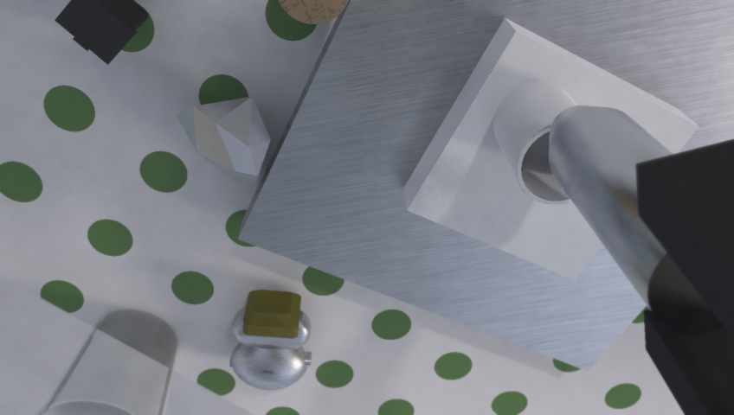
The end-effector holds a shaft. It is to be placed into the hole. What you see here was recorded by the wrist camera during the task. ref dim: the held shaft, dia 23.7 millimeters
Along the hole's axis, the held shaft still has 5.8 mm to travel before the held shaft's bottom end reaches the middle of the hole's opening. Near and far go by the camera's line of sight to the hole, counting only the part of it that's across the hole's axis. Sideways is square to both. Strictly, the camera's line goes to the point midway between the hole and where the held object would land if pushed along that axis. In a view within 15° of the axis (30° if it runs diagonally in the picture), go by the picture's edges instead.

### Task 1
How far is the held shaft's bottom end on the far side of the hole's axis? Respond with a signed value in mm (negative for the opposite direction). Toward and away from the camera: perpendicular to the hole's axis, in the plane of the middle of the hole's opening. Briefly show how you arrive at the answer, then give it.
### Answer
Tip at [575, 130], hole at [562, 165]
Gap along the axis ≈ 5.8 mm
Pushed straight in, it lands at [569, 121]
Its miss has a component of 32.7 px nearer to the camera
Scale that way ≈ 2.97 px/mm
Offset = 32.7 / 2.97 = 11.0 mm
So: -11.0
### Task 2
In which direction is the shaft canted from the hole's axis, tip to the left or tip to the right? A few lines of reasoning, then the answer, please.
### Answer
Tip at [575, 130]
30 mm back along its center line: [619, 177]
If it were straight, that would be at [614, 181]
The difference has a component of 5.7 px to the right
At about 4.48 px/mm, that's 5.7 / 4.48 = 1.3 mm
Its rear end leans asin(1.3 / 30) = 2° that way, so its tip points to the left
So: Left
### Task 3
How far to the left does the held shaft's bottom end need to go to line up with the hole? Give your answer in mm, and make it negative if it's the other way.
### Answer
8.3
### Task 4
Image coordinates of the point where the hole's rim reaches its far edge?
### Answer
[582, 193]
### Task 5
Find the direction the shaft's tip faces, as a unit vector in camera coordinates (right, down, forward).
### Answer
[-0.06, -0.48, 0.87]
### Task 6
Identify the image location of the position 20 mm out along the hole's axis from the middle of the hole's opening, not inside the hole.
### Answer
[584, 198]
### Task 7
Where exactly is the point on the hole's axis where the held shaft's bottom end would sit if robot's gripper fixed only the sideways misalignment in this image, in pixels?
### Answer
[568, 174]
